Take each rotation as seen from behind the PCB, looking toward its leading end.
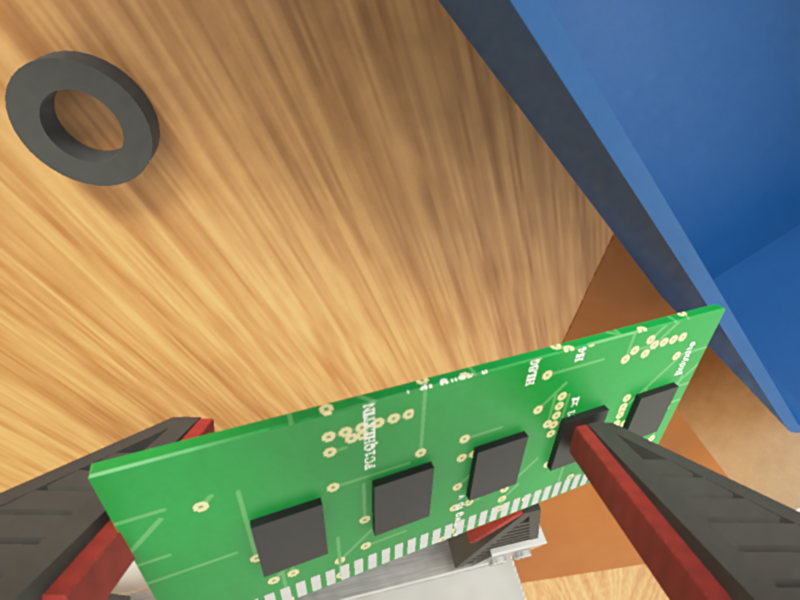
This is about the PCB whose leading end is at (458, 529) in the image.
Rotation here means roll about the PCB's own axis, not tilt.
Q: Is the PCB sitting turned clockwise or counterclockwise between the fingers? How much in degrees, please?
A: Counterclockwise, 22°
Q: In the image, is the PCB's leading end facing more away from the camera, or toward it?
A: Away
